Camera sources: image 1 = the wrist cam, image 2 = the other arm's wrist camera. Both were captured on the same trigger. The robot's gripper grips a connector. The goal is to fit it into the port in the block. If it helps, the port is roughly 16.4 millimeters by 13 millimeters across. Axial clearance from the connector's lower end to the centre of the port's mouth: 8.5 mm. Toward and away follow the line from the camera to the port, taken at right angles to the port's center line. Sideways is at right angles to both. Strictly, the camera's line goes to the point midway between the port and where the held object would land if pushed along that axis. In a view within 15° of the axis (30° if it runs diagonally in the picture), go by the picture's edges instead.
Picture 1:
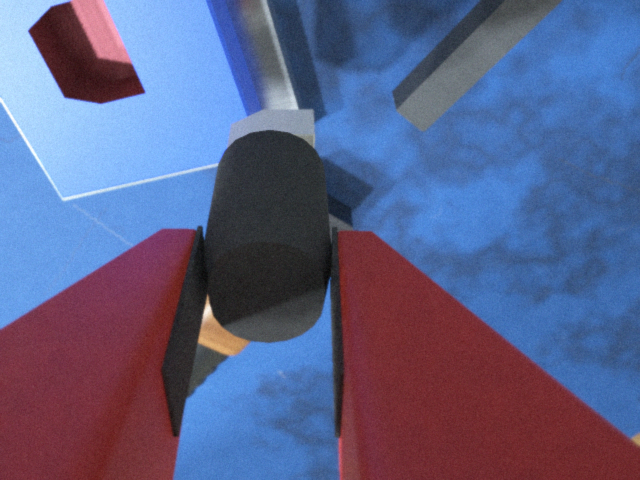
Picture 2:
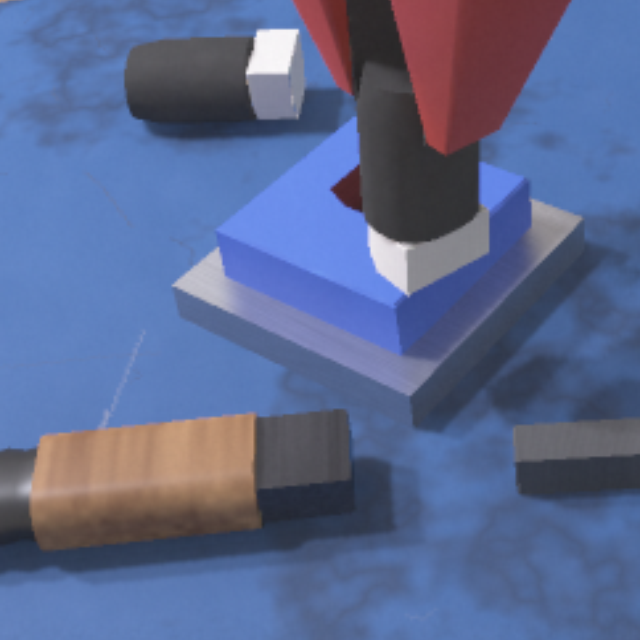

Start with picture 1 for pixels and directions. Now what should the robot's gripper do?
Tilt the connector's tail end 3.7 degrees farther from the camera, pivoting on its tip. Turn it 14.8 degrees counterclockwise, as seen from its tail end. Move the connector 31.5 mm left and 1.3 mm closer to the camera. Then push it straight in.
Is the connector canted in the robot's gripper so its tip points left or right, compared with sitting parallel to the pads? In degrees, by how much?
left, 1.7 degrees
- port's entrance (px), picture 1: x=85, y=55
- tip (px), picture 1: x=272, y=155
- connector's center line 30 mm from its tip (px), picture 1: x=267, y=275
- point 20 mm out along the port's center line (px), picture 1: x=45, y=119
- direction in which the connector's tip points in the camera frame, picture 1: [-0.04, -0.59, 0.81]
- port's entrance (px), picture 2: x=379, y=182
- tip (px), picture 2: x=423, y=255
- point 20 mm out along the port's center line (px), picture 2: x=367, y=85
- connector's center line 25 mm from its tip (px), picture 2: x=418, y=117
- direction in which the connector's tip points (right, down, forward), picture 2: [0.03, 0.79, 0.61]
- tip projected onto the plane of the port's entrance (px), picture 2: x=427, y=296
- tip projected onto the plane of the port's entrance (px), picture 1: x=274, y=128
